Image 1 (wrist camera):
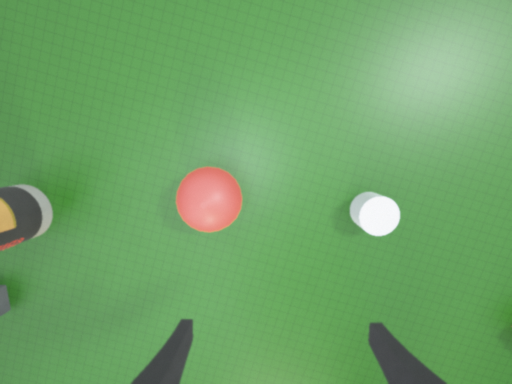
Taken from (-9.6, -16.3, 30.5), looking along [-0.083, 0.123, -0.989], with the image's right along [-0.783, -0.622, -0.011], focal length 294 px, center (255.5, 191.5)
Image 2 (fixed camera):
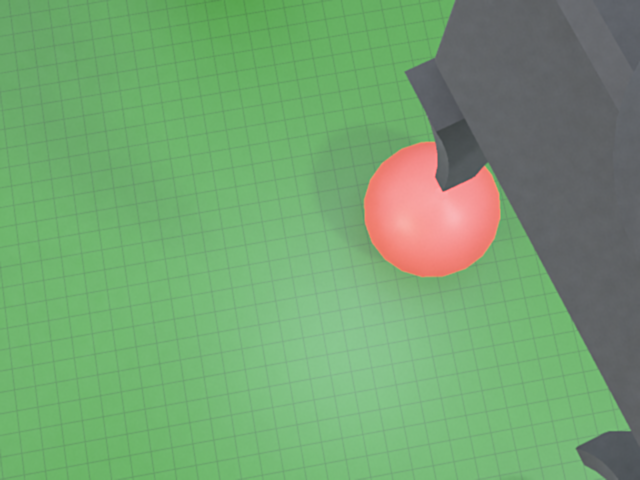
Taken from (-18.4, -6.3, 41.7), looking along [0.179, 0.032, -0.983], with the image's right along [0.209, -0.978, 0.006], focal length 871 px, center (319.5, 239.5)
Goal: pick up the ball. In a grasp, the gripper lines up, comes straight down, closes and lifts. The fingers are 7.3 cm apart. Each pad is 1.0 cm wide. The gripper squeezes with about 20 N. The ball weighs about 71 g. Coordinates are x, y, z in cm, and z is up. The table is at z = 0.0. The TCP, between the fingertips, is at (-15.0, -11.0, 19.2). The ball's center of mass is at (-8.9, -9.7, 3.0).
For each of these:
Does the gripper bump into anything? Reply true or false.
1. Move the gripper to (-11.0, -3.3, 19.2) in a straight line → false
